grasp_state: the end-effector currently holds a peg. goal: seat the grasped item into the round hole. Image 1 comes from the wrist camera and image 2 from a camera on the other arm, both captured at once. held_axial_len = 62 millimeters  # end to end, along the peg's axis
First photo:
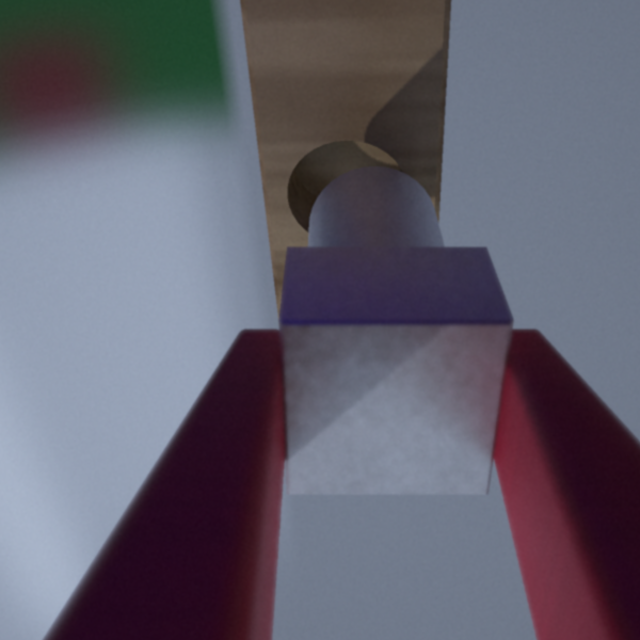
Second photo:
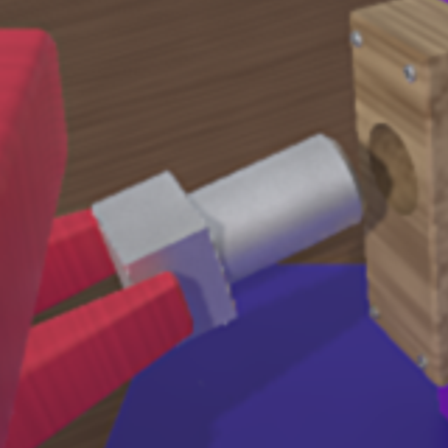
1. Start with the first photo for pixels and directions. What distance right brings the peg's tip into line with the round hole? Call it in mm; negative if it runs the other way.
-5.1

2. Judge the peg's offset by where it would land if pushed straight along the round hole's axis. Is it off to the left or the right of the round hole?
right

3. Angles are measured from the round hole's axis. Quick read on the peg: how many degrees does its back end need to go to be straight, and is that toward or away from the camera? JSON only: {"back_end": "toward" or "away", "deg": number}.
{"back_end": "away", "deg": 10}

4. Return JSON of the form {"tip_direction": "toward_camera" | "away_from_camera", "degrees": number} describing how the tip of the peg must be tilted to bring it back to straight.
{"tip_direction": "toward_camera", "degrees": 10}

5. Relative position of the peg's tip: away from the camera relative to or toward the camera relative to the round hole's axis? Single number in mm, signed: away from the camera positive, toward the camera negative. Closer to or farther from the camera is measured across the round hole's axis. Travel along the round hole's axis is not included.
-0.7

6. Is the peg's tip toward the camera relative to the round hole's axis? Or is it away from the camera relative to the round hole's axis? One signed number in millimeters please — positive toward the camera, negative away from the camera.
0.7

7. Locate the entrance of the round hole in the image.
x=347, y=195

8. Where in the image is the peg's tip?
x=372, y=224

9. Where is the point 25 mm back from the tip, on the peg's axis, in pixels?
x=378, y=283

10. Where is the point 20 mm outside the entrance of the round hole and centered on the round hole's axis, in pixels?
x=345, y=253

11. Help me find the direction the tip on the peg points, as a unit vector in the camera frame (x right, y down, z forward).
[0.00, -0.55, 0.83]

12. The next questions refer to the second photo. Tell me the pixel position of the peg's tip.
x=344, y=175

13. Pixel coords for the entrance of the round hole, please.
x=392, y=169

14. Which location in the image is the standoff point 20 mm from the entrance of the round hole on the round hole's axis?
x=323, y=191

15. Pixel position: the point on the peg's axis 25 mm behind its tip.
x=258, y=215

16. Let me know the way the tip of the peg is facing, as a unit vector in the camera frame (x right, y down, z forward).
[0.89, -0.39, 0.23]

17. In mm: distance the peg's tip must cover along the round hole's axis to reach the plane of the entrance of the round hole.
11.2 mm

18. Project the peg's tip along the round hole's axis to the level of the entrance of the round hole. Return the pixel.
x=382, y=163

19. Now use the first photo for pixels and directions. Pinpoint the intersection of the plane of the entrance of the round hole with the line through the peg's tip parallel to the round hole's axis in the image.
x=372, y=193

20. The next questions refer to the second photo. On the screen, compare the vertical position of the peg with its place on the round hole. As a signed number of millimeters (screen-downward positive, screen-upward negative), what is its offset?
-2.3 mm
